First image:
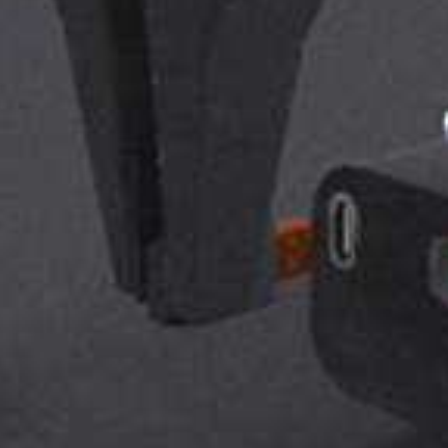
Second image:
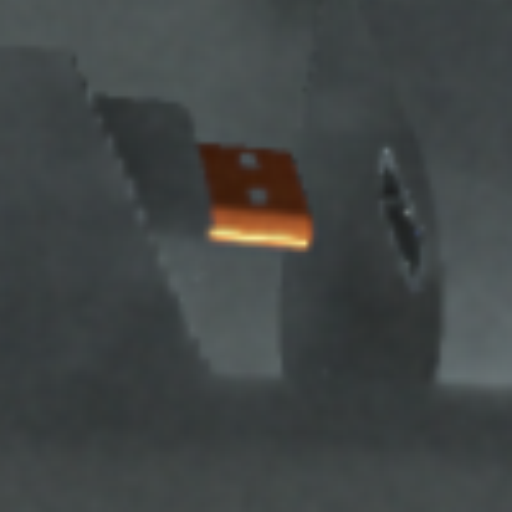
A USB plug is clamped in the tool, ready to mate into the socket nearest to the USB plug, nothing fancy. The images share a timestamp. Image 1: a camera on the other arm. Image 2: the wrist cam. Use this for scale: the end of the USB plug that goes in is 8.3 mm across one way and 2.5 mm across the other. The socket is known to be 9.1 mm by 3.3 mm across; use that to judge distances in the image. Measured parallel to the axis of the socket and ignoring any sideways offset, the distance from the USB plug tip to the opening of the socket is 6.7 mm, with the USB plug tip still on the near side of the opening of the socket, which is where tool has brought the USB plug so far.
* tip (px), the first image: [304, 244]
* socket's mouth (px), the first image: [342, 230]
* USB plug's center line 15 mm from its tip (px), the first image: [218, 268]
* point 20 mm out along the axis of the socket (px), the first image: [234, 262]
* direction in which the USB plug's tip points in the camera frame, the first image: [0.82, -0.24, 0.52]
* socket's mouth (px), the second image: [400, 219]
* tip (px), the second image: [299, 198]
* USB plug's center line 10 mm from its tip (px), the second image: [151, 184]
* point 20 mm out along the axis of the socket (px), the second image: [100, 207]
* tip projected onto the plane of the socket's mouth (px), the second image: [398, 202]
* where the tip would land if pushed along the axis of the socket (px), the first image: [339, 234]

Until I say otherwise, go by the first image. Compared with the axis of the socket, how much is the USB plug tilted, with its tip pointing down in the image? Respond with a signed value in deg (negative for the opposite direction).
0.7

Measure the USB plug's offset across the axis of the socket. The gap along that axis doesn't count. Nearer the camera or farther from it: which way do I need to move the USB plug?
Nearer the camera.

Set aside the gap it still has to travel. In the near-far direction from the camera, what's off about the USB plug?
It's too far from the camera.

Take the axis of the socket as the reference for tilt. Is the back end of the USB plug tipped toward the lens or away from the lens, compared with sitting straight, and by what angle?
Away from the lens, 3.1°

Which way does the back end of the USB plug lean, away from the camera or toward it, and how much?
Away from the camera, 3.1 degrees.

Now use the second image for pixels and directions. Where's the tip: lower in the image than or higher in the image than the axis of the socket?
higher

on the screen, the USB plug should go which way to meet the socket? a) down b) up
a
